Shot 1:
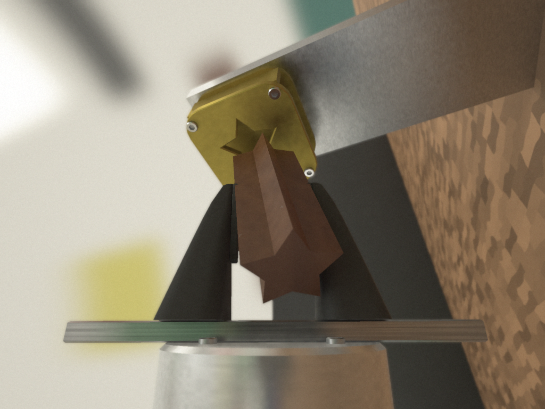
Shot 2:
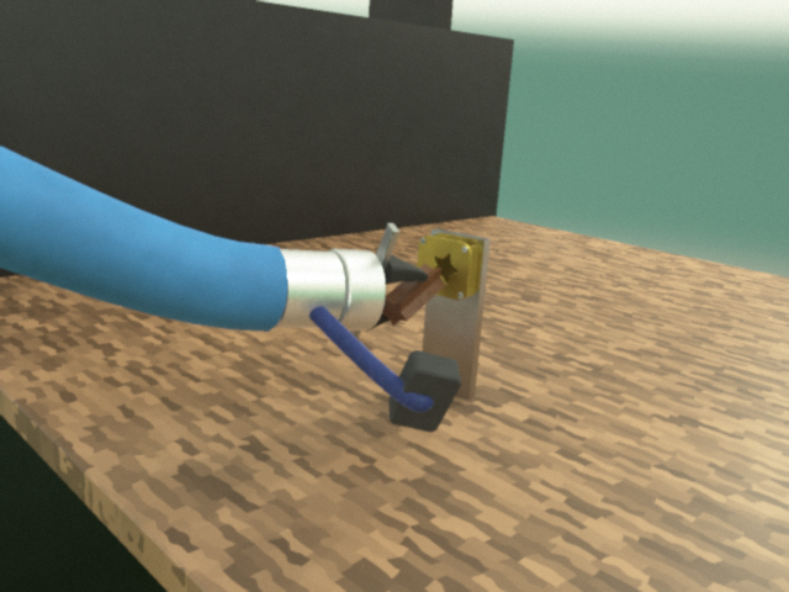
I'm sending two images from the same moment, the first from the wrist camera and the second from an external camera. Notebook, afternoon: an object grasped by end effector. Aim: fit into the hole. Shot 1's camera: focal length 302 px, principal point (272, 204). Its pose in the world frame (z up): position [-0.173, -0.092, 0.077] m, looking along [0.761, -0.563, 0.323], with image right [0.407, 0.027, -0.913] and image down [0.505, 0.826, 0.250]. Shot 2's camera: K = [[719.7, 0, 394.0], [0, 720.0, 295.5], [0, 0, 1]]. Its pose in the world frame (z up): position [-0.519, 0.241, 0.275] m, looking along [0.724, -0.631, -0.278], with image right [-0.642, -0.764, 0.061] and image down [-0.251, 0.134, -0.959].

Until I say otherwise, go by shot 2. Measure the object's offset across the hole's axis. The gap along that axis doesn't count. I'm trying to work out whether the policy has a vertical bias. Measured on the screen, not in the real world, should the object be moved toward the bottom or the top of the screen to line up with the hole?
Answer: Top

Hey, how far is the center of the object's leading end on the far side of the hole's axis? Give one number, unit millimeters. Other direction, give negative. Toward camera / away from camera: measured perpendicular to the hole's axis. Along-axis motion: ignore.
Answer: 5.3

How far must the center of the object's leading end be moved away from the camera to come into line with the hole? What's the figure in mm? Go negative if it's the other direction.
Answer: -5.3

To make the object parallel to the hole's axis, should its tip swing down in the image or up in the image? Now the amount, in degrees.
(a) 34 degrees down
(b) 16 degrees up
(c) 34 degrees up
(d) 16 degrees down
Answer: d

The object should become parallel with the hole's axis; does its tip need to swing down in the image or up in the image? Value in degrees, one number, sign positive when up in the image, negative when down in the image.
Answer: -16

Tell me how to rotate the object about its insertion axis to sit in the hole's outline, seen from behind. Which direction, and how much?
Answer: Counterclockwise, 23 degrees

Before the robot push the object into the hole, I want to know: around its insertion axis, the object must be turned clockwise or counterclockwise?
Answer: Counterclockwise
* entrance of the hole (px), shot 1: (251, 146)
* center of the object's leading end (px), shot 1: (263, 162)
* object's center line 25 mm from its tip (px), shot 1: (271, 191)
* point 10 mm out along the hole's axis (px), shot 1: (249, 158)
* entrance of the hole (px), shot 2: (444, 268)
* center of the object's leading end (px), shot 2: (432, 276)
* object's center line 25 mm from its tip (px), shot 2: (418, 289)
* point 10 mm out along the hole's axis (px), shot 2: (437, 270)
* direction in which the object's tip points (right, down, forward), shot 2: [0.52, -0.45, 0.73]
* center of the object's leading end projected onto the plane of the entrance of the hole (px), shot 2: (440, 274)
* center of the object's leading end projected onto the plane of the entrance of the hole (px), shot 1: (266, 147)

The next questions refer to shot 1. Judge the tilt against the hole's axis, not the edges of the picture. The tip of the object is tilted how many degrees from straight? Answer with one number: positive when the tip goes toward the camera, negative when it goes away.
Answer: -13°

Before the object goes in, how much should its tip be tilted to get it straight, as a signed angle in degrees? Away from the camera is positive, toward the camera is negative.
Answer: -13°
